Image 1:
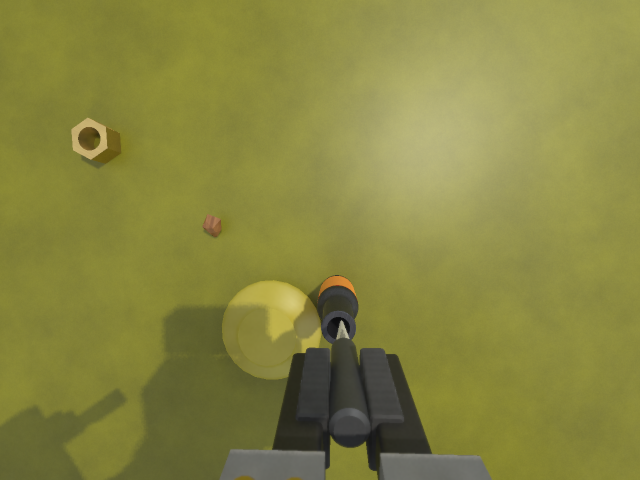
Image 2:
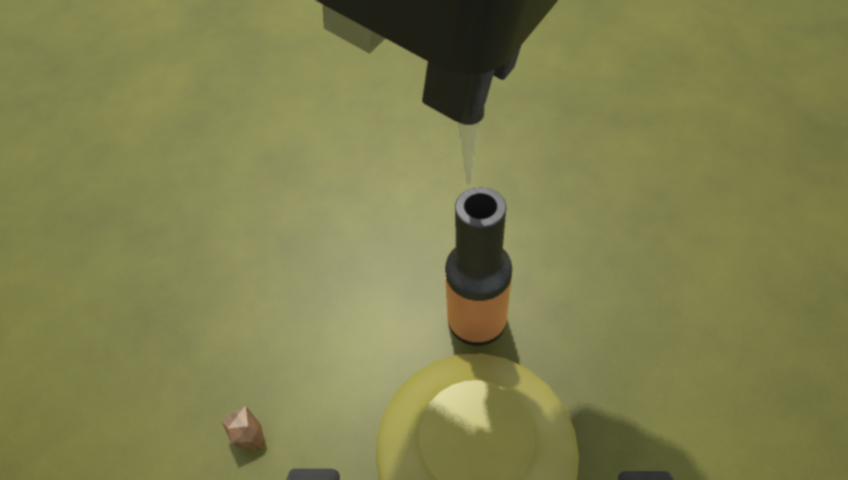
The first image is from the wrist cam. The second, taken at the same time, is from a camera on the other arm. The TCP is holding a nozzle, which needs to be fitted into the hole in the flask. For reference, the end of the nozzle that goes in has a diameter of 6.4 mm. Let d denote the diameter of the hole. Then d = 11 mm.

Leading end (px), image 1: (341, 322)
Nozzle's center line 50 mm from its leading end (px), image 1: (346, 381)
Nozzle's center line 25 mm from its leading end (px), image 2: (468, 125)
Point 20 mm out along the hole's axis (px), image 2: (481, 164)
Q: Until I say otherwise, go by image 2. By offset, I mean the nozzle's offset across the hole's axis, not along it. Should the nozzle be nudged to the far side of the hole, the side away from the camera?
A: No
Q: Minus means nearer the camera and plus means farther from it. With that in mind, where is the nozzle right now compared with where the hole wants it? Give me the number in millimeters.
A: +4 mm
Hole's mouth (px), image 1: (338, 328)
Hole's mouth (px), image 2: (480, 206)
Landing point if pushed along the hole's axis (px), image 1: (341, 317)
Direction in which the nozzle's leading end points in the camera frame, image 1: [0.05, -0.04, 1.00]
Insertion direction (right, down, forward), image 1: [0.05, -0.04, 1.00]
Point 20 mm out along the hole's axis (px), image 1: (339, 345)
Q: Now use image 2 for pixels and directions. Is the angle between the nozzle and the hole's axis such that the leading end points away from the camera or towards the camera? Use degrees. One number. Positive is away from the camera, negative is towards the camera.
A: 0
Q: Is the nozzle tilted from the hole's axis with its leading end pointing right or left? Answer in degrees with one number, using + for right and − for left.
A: 0
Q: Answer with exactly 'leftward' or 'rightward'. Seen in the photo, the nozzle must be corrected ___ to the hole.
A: rightward
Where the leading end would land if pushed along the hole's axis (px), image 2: (468, 197)
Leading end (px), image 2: (468, 183)
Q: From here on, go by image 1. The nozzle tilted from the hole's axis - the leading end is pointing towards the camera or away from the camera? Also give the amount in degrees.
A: 0°
